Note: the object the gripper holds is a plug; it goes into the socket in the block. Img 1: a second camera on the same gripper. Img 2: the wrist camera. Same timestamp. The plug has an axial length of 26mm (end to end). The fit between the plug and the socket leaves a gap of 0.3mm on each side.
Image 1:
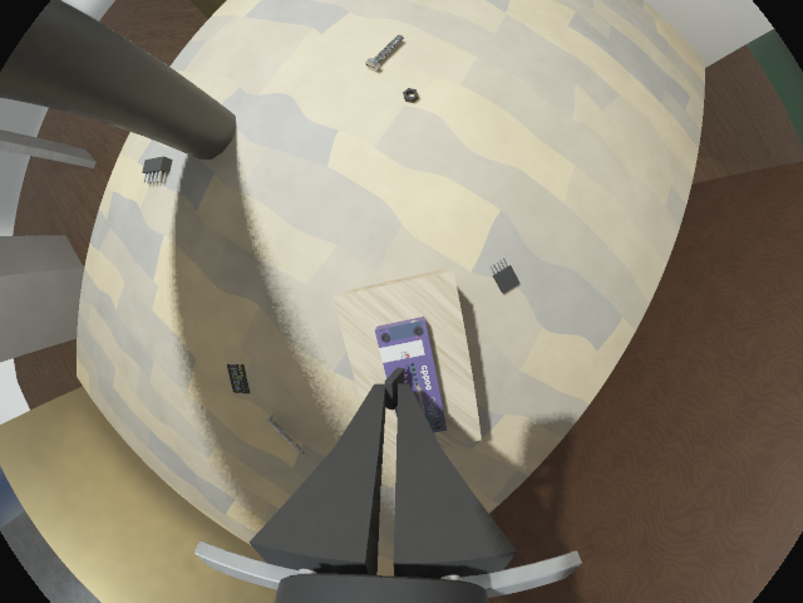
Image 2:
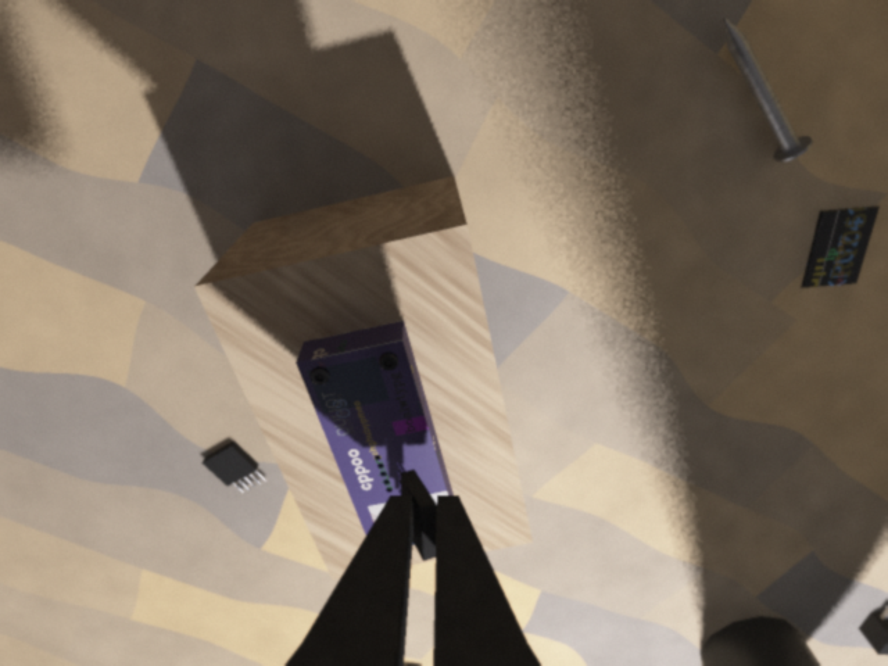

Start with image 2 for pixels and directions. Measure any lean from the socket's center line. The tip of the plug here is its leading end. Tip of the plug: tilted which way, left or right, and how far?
20° to the left
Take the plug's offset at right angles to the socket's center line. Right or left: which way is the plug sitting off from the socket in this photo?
right
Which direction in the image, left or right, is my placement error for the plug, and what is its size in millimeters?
Right, 5.3 mm
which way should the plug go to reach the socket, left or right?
left
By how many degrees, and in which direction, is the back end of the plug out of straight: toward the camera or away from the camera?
10°, toward the camera
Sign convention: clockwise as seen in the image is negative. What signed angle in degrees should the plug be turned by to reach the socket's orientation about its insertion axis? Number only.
13
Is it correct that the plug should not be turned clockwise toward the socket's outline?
Yes
